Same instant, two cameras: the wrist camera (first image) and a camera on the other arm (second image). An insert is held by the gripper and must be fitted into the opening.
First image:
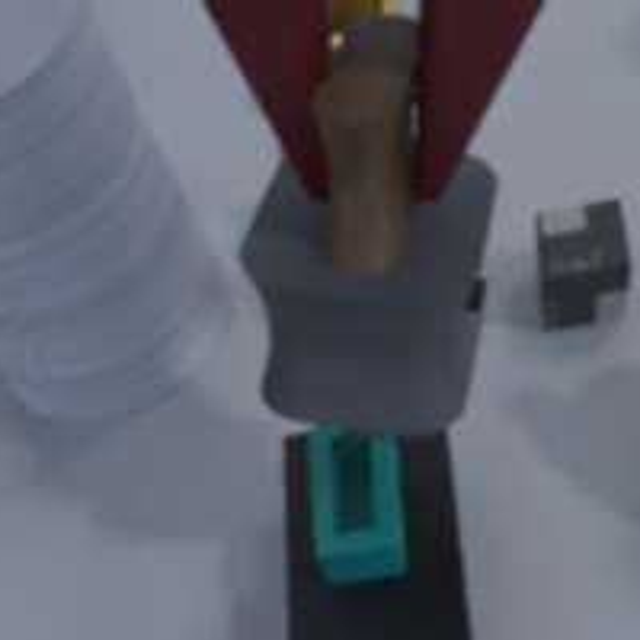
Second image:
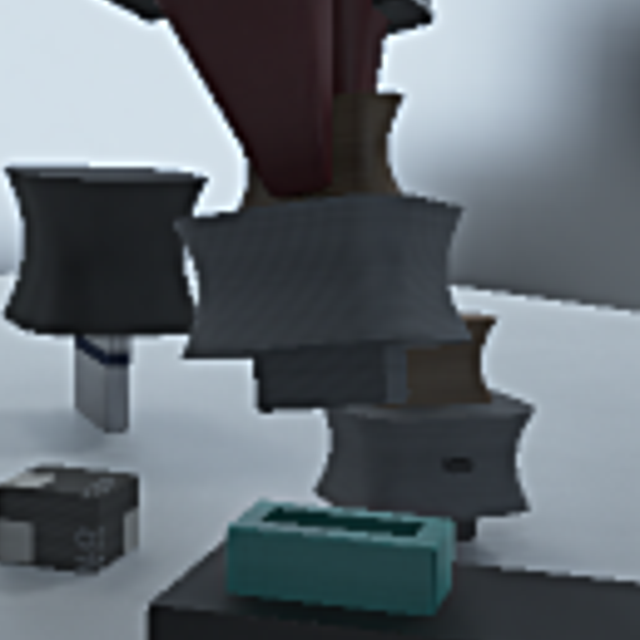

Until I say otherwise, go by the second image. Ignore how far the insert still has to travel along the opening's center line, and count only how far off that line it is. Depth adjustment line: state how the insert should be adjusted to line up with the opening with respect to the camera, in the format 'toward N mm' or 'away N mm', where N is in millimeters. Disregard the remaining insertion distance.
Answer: toward 7.2 mm
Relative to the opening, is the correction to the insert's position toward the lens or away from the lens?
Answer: Toward the lens
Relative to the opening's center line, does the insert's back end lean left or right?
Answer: left
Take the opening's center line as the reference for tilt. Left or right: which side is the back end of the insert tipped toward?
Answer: Left
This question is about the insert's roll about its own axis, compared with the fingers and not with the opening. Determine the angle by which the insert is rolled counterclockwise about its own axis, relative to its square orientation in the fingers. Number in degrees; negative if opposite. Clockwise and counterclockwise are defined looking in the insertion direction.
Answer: -10.0
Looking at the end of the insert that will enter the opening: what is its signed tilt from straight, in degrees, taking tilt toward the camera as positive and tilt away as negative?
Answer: 12.2°
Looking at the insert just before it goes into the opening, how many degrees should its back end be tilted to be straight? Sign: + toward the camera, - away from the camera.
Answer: +12.2°
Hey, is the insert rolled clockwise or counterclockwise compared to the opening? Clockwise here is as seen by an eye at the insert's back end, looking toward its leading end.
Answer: clockwise
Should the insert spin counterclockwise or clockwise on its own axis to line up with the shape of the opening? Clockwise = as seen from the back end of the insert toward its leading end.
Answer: counterclockwise
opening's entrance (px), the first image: (352, 481)
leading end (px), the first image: (375, 397)
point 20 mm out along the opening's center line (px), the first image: (322, 387)
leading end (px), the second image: (332, 408)
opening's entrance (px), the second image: (342, 522)
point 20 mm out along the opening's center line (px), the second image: (349, 364)
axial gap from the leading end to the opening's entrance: 12.9 mm
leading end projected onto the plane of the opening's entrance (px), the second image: (328, 506)
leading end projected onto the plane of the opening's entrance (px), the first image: (390, 457)
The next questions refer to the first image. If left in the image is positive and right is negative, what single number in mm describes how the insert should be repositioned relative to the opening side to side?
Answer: +7.0 mm
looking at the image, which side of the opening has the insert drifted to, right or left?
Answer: right
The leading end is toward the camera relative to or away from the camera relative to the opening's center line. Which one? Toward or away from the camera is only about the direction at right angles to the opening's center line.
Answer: away
